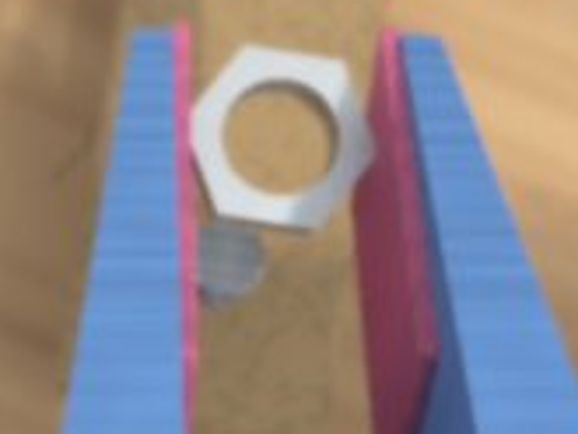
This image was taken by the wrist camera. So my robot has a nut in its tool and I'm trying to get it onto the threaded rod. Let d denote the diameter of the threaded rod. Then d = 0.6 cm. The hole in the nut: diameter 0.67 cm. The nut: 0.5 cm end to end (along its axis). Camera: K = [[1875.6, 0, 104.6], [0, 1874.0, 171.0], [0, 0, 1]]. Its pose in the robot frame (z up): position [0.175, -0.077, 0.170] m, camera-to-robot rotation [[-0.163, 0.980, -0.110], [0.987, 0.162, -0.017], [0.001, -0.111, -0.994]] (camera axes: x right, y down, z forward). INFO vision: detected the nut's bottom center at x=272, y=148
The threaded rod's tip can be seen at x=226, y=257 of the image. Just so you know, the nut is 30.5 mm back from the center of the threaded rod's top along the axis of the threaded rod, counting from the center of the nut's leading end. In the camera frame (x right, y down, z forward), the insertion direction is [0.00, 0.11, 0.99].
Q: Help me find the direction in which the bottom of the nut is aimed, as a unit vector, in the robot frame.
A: [0.00, 0.00, -1.00]

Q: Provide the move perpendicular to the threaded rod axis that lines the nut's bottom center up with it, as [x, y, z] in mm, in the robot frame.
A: [4.5, 0.0, 0.0]

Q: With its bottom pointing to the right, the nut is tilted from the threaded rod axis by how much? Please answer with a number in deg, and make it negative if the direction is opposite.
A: 0

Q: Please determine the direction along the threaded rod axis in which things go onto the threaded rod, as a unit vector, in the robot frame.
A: [0.00, 0.00, -1.00]

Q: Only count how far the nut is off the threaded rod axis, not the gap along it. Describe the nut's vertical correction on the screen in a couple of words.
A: Move it down

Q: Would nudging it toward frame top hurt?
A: Yes

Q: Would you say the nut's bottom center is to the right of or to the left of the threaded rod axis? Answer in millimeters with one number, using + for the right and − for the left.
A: 1

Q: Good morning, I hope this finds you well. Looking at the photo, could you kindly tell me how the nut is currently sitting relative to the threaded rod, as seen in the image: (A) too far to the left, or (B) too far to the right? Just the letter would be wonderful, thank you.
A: B

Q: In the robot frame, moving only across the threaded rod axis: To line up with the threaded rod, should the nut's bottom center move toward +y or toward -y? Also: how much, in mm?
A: 0 mm

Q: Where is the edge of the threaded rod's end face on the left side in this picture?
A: x=187, y=257

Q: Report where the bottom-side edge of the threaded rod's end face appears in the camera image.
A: x=226, y=296

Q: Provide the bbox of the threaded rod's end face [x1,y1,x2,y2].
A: [187, 218, 264, 296]

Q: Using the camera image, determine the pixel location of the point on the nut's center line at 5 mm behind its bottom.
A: x=280, y=137

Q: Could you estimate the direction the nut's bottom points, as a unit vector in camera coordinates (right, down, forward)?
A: [0.00, 0.11, 0.99]

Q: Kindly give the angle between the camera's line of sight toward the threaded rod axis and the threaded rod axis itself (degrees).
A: 5°

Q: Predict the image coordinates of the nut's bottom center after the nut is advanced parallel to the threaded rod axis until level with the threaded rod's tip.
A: x=235, y=198

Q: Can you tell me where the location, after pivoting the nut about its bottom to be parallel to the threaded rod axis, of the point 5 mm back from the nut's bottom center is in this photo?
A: x=280, y=137
